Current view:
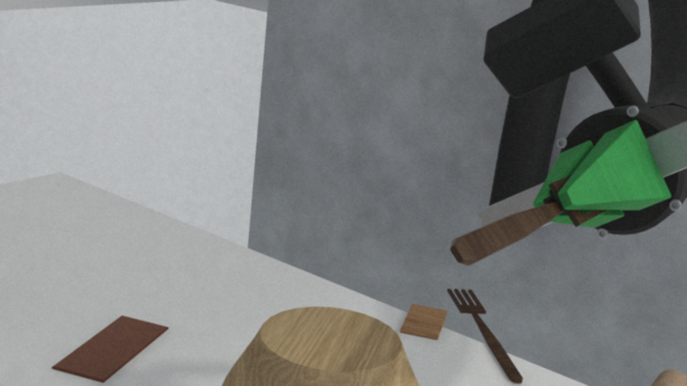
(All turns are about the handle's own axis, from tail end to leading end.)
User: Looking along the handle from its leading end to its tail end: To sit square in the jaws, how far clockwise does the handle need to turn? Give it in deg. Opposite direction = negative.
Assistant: 10.1
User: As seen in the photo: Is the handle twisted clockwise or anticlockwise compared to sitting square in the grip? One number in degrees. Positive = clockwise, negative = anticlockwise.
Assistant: -10.1
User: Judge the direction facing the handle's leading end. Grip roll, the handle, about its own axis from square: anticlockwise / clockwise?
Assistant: Anticlockwise
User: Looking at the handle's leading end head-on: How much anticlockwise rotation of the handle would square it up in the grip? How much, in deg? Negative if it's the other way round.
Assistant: -10.1
